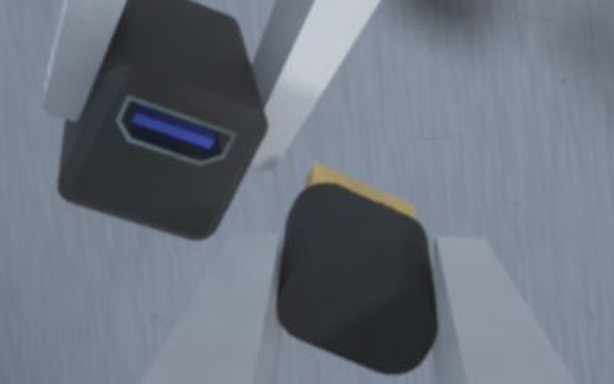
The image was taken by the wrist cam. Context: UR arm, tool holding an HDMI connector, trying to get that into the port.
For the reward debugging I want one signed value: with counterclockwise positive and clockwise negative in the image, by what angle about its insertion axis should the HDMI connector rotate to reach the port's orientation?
-2°

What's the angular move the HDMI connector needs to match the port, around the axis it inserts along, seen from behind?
2 degrees clockwise

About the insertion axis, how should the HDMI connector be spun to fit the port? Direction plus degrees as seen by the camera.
CW 2°

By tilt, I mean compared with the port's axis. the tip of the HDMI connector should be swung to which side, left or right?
left

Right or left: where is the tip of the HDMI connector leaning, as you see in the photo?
right

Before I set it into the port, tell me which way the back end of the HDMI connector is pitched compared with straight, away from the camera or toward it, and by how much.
Toward the camera by 8°

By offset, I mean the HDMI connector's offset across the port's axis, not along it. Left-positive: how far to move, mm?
20.8 mm

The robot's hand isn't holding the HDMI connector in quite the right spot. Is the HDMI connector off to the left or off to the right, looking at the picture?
It's off to the right.

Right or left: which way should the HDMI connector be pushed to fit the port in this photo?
It should be pushed to the left.

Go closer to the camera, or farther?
Closer.

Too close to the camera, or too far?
Too far.

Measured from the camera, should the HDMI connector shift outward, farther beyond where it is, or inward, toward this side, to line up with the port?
Inward
